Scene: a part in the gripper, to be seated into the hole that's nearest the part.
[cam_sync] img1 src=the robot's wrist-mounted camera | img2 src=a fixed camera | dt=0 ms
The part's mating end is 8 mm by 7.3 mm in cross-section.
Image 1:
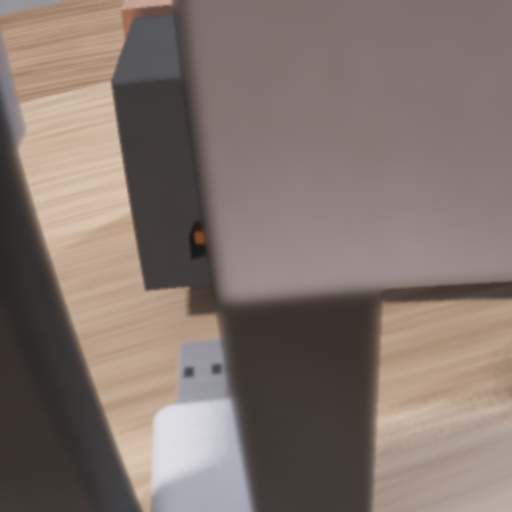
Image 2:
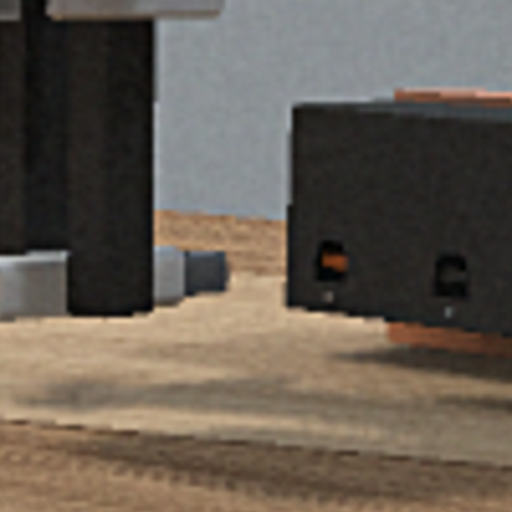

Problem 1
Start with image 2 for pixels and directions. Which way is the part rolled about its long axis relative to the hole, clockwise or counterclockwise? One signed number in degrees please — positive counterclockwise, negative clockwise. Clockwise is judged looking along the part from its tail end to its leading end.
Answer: 2.3

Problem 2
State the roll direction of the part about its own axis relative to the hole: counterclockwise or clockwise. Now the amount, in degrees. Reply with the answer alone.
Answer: counterclockwise, 2.3°

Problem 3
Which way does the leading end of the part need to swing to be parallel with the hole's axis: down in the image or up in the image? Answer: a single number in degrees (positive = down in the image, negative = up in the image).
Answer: 0.0

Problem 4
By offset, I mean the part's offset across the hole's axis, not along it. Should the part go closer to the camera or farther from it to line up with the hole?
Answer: Closer

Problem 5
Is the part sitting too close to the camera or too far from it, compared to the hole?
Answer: Too far
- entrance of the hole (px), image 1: [214, 239]
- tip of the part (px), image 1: [206, 359]
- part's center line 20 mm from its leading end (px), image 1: [208, 481]
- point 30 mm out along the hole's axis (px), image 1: [215, 373]
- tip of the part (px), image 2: [215, 271]
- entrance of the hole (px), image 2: [331, 261]
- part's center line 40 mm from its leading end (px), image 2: [36, 286]
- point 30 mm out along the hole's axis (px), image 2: [207, 272]
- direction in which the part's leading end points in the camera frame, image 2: [0.61, 0.06, 0.79]
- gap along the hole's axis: 27.2 mm
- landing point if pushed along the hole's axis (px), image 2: [327, 261]
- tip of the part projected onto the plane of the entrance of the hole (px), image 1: [207, 239]
